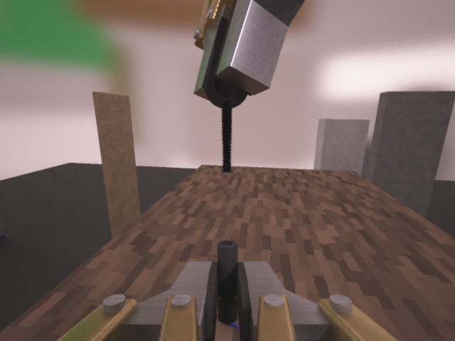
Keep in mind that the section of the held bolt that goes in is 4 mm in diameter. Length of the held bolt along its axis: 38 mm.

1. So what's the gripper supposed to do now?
It's lined up and straight, so guide it straight in.
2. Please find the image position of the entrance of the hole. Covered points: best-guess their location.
[227, 243]
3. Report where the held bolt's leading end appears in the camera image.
[226, 172]
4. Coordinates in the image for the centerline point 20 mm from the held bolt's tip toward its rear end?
[226, 115]
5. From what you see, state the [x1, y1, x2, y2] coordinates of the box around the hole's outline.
[221, 240, 233, 245]
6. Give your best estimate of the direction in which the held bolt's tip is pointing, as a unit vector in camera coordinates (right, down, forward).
[0.00, 1.00, 0.05]
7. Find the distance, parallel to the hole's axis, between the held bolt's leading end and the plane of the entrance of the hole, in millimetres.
26 mm
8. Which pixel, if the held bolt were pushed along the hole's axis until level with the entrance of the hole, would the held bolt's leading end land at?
[227, 243]
